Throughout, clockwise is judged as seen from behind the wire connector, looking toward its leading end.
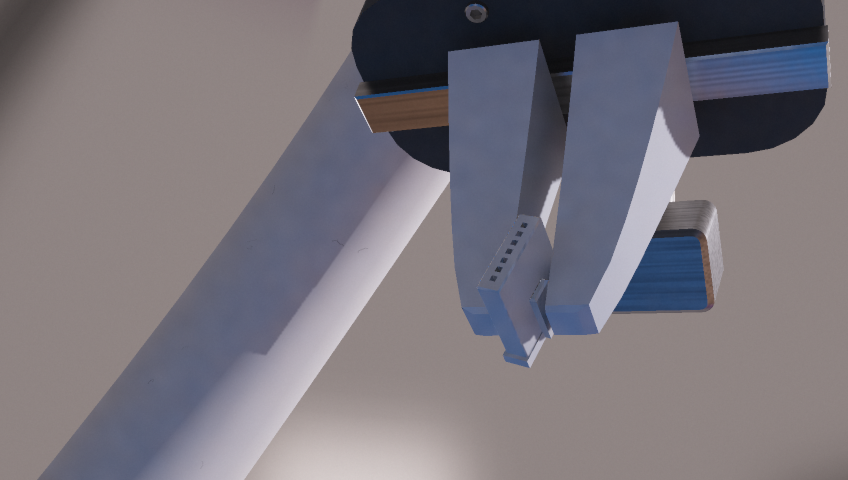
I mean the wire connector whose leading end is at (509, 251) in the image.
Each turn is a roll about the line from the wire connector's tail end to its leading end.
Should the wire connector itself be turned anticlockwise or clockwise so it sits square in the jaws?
clockwise
